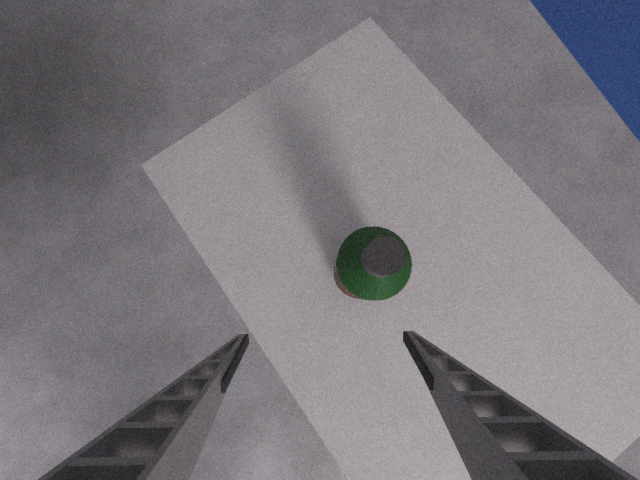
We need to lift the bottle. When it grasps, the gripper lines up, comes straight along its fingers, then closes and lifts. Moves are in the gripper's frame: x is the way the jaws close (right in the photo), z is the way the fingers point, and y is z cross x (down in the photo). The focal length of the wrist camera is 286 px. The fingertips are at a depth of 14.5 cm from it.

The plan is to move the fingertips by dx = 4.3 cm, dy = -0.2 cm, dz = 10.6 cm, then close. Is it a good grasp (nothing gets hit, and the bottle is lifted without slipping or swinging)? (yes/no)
yes
